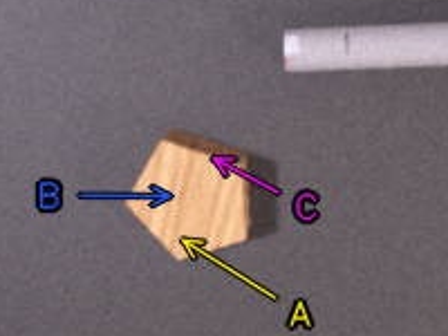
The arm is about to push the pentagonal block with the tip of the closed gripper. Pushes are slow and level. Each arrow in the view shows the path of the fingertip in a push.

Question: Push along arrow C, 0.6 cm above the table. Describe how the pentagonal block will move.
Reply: It slides, and turns counterclockwise by about 25° (seen from above).

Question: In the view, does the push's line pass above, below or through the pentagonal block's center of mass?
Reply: Above it

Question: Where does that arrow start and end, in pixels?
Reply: From (278, 192) to (214, 158)
